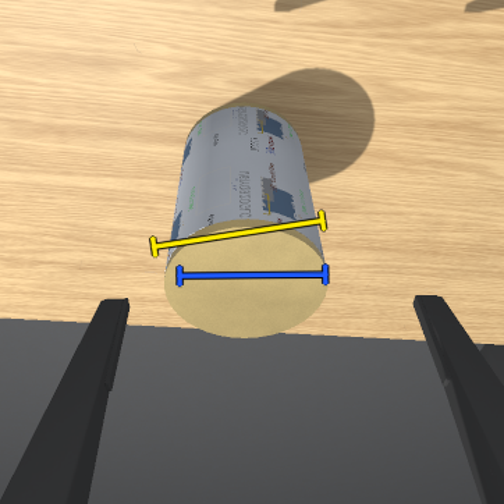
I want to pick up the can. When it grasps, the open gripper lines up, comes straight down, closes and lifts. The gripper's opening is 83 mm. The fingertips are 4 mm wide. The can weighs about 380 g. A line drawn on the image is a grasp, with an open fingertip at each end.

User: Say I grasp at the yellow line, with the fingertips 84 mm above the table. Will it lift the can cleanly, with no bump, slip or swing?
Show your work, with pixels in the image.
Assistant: Open fingertips: [154, 246] and [322, 220]
Way in: clear.
The fingers overlap it by 26 mm from their tips.
Width at the pads: 71 mm
Once gripped, the pads press on it about 15° from head-on.
Weight: about 380 g
Center of mass: [244, 210], 10 mm horizontally from the middle of where it's gripped
The pads can hold that.
Answer: Yes
